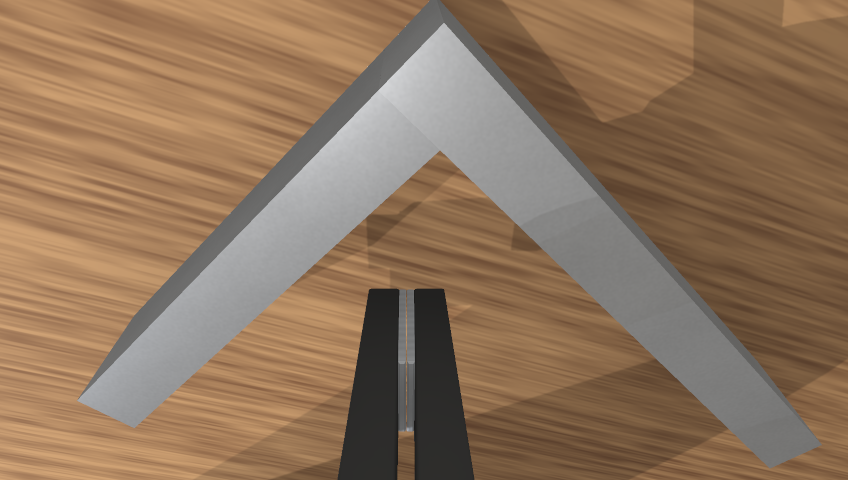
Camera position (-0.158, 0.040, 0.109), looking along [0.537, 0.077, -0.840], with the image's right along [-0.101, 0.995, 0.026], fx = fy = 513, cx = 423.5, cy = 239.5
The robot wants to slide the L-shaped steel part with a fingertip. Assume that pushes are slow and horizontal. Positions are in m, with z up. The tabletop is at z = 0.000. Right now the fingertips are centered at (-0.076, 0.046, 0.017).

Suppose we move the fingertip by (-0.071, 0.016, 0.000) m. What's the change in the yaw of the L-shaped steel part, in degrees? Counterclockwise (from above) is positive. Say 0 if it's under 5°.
-18

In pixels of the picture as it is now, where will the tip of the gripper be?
(538, 7)

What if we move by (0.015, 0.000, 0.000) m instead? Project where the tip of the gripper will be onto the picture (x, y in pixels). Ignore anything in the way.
(401, 367)

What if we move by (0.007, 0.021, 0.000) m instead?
(489, 348)

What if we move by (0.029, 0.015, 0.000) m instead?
(453, 406)

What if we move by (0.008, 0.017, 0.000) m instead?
(473, 353)

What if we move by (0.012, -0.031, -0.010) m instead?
(283, 326)
